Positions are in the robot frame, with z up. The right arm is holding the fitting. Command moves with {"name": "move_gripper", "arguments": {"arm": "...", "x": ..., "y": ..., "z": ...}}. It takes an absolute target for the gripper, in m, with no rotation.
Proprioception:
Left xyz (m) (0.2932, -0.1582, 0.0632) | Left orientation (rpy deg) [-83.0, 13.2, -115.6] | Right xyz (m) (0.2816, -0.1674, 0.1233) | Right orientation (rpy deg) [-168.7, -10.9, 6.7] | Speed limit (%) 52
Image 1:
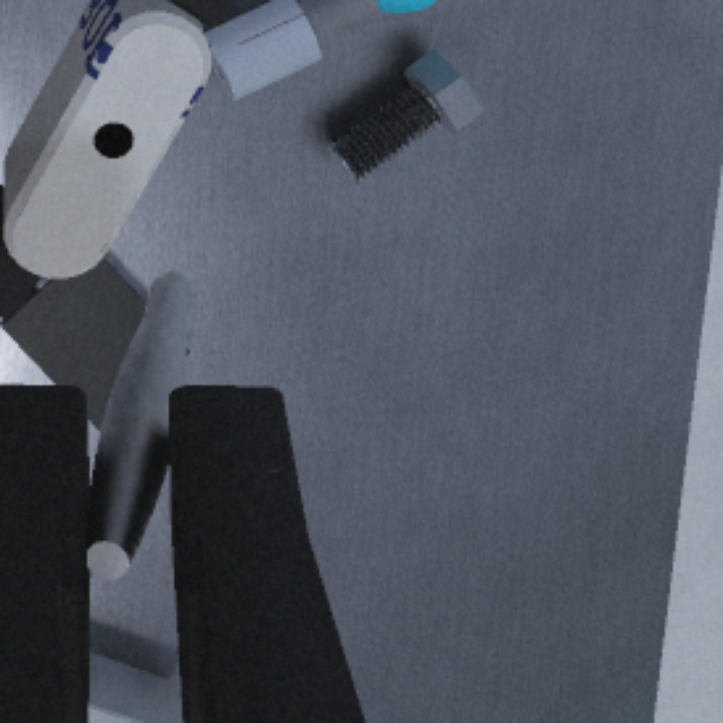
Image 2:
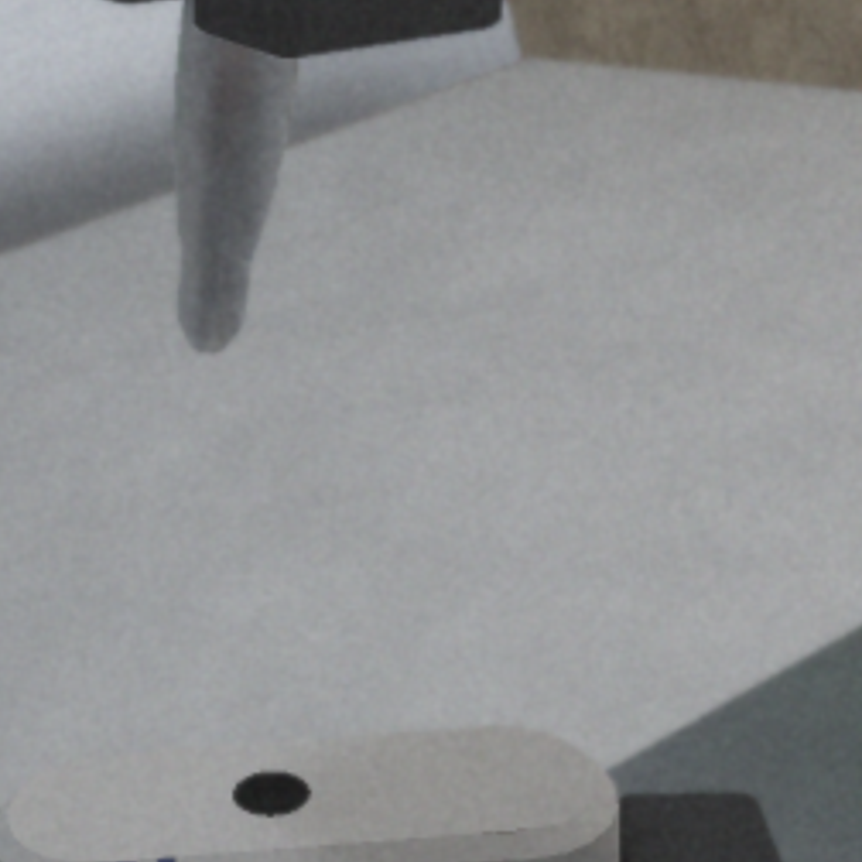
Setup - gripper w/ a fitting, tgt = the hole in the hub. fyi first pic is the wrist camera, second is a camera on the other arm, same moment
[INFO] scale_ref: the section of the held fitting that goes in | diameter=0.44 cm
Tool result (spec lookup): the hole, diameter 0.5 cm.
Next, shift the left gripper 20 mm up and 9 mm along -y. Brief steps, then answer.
Now at (0.2932, -0.1582, 0.0632)
Move by (0.0000, -0.0090, 0.0200)
x: 0.2932 + 0.0000 = 0.2932
y: -0.1582 - 0.0090 = -0.1672
z: 0.0632 + 0.0200 = 0.0832
Final answer: {"name": "move_gripper", "arguments": {"arm": "left", "x": 0.2932, "y": -0.1672, "z": 0.0832}}
